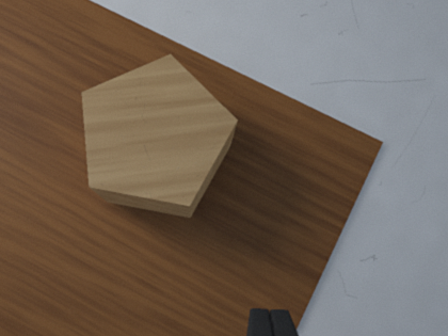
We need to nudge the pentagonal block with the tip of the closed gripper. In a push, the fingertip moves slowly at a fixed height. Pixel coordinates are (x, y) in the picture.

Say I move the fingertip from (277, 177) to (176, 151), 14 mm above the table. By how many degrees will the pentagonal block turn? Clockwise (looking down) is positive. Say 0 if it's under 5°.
0
